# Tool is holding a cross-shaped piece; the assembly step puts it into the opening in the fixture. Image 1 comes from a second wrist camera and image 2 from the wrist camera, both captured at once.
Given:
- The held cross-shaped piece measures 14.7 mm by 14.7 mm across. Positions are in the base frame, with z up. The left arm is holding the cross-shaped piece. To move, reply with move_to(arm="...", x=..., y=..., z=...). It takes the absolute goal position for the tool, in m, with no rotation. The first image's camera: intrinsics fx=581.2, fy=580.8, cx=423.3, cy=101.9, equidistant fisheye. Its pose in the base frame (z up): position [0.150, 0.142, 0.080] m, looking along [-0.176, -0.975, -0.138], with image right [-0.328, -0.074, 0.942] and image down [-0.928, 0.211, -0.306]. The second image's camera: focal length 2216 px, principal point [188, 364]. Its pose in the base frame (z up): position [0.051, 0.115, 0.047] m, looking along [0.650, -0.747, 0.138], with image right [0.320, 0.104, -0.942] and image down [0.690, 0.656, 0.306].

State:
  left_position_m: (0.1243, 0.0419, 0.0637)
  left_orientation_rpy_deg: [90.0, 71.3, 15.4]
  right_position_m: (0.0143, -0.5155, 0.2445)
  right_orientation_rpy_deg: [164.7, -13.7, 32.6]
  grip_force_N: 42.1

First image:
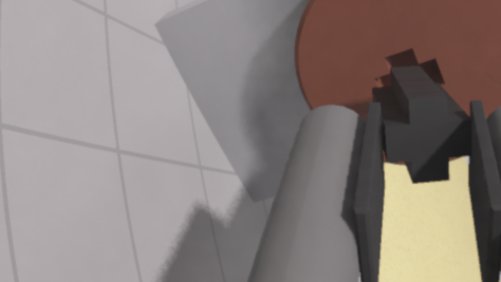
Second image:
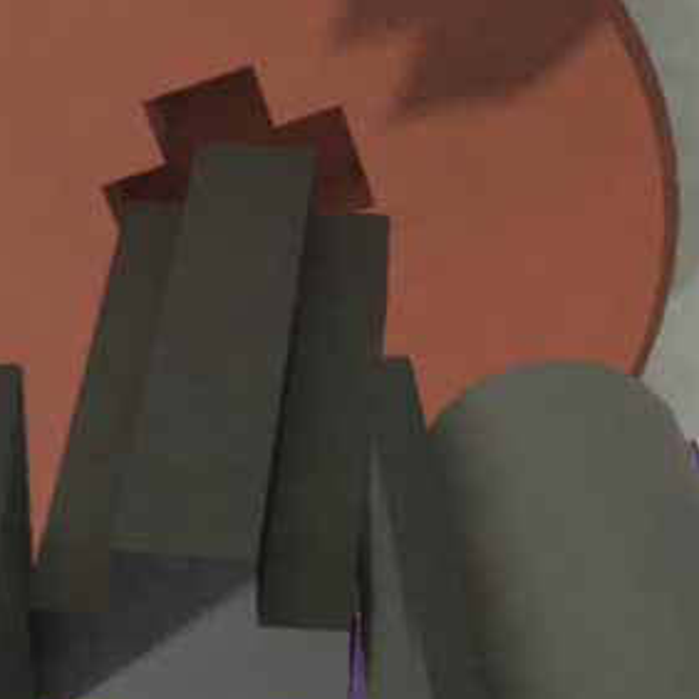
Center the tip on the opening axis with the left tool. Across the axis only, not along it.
move_to(arm="left", x=0.1243, y=0.0419, z=0.0645)

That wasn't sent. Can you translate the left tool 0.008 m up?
move_to(arm="left", x=0.1243, y=0.0419, z=0.0717)
